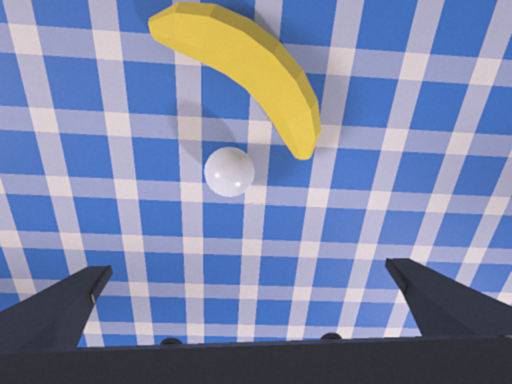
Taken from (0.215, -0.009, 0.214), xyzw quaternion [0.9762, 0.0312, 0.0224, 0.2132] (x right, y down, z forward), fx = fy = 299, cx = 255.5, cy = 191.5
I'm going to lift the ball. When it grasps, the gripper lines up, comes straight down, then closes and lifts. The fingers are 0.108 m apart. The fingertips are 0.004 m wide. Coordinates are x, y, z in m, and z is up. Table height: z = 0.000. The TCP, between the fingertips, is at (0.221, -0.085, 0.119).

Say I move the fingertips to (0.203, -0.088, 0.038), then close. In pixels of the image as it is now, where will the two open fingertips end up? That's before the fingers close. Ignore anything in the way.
(135, 189) and (304, 185)

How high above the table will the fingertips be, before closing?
0.038 m

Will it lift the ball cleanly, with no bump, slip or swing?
No.

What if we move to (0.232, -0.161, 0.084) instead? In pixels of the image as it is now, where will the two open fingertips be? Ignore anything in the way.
(171, 332) and (348, 327)
